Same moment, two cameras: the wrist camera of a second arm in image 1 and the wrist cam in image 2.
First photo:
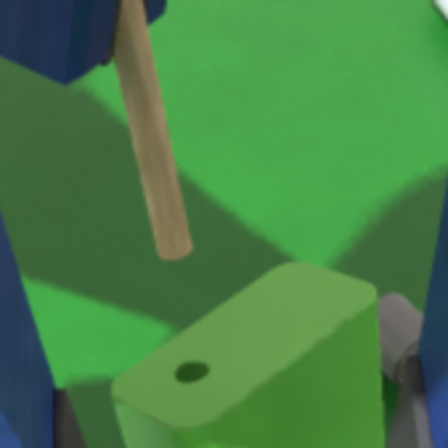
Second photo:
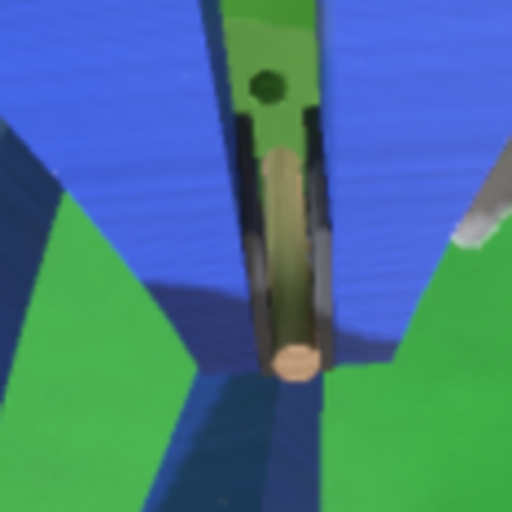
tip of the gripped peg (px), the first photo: [175, 251]
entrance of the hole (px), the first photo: [191, 371]
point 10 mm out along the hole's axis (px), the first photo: [177, 308]
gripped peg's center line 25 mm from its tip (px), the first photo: [128, 37]
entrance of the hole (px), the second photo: [268, 88]
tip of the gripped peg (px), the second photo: [281, 162]
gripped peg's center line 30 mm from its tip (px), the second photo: [292, 309]
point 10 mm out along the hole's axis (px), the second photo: [271, 124]
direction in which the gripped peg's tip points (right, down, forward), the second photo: [0.02, -0.66, 0.75]
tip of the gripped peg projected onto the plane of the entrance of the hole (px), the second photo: [275, 94]
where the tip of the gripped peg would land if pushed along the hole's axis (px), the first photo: [200, 369]

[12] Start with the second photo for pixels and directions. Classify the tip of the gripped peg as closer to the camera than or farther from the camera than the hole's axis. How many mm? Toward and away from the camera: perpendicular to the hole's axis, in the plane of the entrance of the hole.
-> farther, 1.1 mm

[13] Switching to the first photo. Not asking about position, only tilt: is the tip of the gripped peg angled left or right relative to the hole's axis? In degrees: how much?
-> 0 deg
